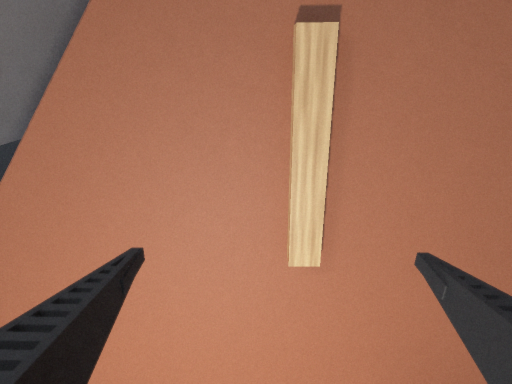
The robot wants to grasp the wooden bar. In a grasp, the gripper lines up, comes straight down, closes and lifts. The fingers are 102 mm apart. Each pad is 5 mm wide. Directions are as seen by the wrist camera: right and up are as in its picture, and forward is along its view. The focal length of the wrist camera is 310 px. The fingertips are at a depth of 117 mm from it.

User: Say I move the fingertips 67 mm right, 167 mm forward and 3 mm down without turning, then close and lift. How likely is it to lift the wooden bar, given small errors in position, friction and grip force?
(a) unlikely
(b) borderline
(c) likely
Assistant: c

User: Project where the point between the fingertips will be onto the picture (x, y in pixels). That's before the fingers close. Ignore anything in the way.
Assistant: (339, 222)
